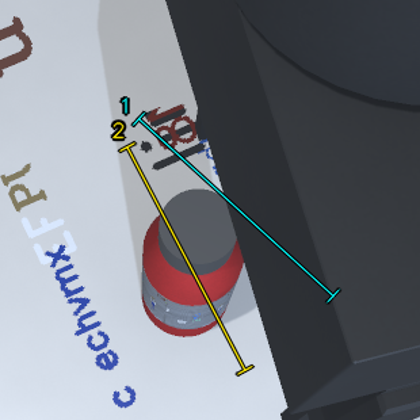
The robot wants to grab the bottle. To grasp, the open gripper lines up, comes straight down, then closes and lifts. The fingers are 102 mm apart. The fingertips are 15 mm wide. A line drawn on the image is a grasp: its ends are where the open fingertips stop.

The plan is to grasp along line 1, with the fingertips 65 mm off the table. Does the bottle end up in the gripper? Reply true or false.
false
